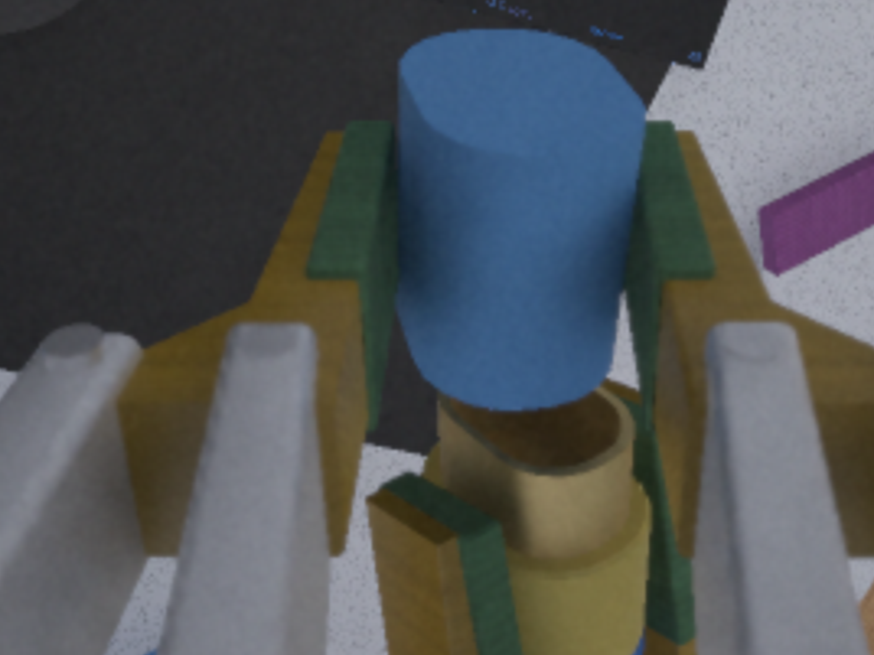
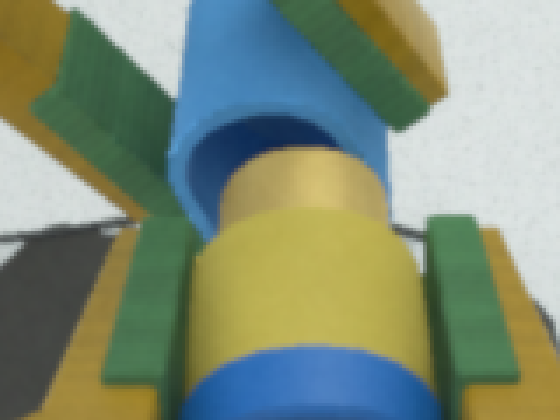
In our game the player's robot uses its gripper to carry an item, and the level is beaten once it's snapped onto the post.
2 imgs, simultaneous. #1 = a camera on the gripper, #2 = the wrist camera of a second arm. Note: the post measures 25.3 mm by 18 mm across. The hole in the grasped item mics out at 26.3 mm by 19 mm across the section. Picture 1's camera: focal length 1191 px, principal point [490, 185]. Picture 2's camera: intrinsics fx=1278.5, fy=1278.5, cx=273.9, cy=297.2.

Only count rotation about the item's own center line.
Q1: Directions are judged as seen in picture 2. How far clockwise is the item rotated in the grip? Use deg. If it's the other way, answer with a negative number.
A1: 16.0
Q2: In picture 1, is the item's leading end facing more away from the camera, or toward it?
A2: Away
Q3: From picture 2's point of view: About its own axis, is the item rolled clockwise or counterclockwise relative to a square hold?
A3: Clockwise
